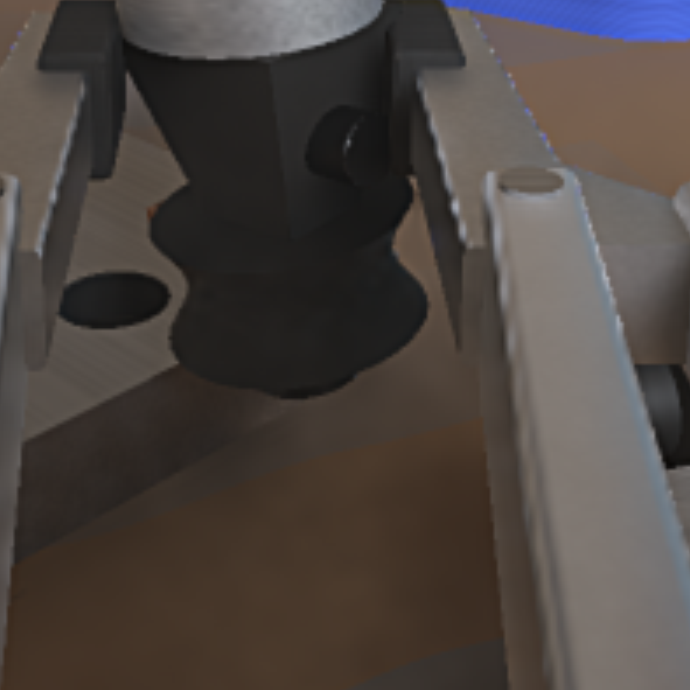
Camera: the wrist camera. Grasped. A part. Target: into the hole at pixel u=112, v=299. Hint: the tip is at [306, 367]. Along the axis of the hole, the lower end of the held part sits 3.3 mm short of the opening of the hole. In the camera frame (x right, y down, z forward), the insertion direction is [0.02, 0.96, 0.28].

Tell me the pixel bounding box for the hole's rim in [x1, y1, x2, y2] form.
[55, 272, 168, 328]
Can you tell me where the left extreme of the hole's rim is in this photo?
[55, 302]
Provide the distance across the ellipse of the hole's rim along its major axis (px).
114 px
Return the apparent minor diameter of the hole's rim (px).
55 px
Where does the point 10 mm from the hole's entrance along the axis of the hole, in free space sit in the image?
[107, 221]
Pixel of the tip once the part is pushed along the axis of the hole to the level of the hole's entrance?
[306, 395]
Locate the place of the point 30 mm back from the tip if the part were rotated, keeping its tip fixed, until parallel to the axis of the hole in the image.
[300, 95]
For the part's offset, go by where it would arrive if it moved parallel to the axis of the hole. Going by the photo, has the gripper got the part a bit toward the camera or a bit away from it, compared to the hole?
A bit toward the camera, 23 mm.
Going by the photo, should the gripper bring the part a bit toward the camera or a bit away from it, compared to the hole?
A bit away from the camera, 23 mm.
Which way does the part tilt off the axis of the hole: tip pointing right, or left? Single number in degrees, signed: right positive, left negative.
7
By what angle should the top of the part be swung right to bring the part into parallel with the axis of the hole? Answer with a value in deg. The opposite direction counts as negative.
7
